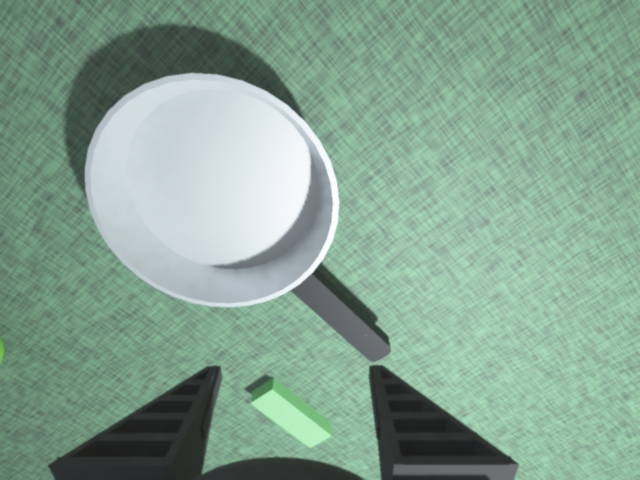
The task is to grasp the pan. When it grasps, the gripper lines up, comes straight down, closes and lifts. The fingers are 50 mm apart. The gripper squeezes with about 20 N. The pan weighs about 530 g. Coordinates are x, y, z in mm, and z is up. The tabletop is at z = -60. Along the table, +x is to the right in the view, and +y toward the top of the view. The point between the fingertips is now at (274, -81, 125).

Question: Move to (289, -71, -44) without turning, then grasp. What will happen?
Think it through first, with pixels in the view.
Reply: Open fingertips: (293, 174) and (367, 173)
Their height above the table: 16 mm
Way in: clear.
The fingers overlap it by 20 mm from their tips.
Width at the pads: 10 mm
Once gripped, the pads press on it about 15° from head-on.
Weight: about 530 g
Center of mass: (228, 199), 74 mm horizontally from the middle of where it's gripped
That's more twist than the pads can resist.
Answer: It swings in the fingers, since they grip too far from its center of mass.

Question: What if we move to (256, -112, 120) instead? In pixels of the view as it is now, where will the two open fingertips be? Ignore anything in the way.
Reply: (185, 420) and (315, 419)

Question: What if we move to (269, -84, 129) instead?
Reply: (203, 386) and (352, 386)
